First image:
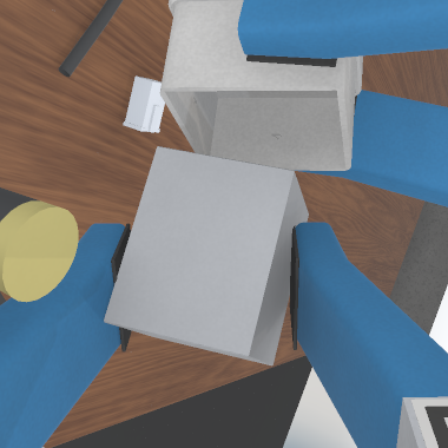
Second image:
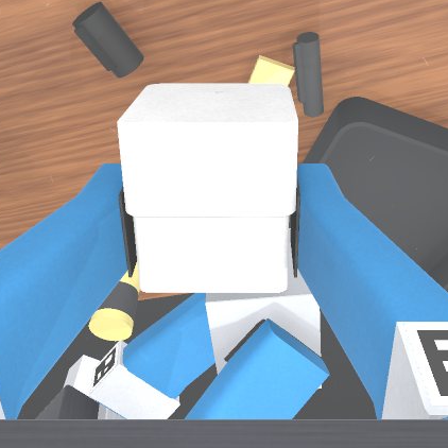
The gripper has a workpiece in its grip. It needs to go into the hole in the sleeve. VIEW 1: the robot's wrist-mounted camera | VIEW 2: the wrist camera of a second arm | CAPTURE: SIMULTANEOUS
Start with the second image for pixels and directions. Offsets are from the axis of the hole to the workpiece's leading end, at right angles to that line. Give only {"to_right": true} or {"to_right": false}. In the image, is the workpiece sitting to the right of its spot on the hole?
{"to_right": true}

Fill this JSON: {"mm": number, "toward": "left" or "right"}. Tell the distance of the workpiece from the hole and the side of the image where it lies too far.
{"mm": 12.0, "toward": "right"}

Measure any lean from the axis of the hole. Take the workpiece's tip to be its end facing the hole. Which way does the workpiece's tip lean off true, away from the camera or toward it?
Toward

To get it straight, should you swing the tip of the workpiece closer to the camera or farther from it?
farther

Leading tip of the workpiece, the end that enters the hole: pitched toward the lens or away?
Toward the lens

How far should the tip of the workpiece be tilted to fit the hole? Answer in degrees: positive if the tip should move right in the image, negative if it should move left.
+5°

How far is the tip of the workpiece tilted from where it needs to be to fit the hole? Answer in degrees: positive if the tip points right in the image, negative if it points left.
-5°

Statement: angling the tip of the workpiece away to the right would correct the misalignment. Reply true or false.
true

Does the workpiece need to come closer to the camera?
Yes.

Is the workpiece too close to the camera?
No.
